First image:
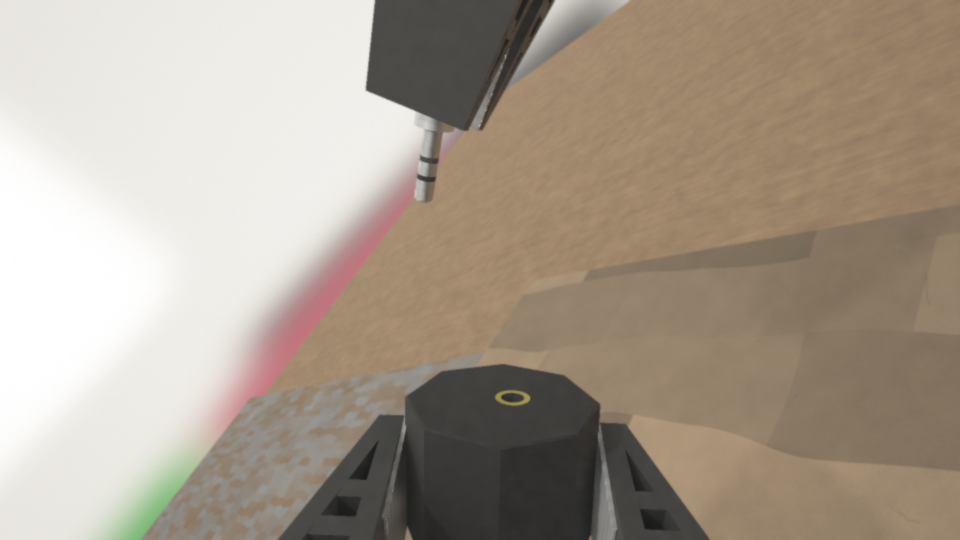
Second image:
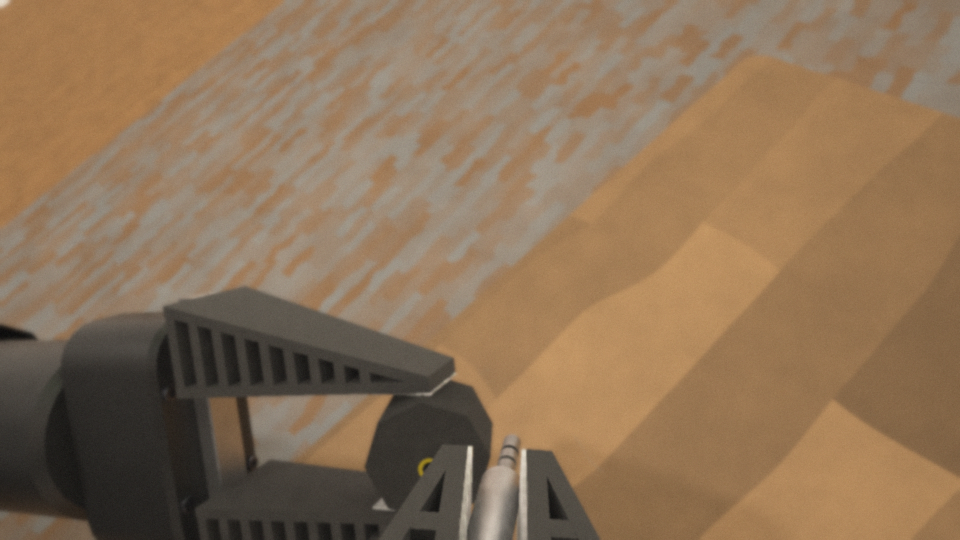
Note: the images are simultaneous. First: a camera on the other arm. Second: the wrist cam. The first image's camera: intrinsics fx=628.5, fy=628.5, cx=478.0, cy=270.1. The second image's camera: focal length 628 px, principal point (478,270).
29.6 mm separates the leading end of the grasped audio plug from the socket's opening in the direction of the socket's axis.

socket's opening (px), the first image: (512,397)
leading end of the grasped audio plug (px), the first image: (423,200)
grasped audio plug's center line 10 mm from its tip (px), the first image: (430,148)
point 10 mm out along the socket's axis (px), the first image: (514,340)
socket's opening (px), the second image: (429,469)
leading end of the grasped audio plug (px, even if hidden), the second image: (512,440)
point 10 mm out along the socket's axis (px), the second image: (424,487)
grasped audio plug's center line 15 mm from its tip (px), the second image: (501,487)
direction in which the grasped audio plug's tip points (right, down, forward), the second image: [0.19, -0.30, 0.94]
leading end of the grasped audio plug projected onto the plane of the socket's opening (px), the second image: (511,393)
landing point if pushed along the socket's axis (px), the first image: (423,347)

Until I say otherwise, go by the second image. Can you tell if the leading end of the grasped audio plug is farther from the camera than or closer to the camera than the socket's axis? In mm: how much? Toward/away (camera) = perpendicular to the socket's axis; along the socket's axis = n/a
23 mm closer

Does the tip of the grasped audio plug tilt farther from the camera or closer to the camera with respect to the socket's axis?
closer

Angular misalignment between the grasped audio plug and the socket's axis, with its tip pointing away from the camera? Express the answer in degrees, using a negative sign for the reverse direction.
-11.6

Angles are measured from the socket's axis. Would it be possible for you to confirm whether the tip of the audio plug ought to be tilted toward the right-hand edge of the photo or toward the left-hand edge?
It ought to be tilted toward the left-hand edge.

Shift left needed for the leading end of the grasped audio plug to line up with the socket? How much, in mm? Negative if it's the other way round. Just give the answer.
+17

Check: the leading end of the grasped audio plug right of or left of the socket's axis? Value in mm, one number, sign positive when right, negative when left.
+17

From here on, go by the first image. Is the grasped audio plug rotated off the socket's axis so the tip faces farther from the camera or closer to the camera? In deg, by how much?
9.8° farther

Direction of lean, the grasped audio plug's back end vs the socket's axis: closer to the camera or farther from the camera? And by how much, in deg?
9.8° closer

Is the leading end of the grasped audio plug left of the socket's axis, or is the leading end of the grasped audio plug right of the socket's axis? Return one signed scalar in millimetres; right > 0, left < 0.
-16

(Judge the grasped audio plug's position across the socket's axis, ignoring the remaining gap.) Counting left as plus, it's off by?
16 mm
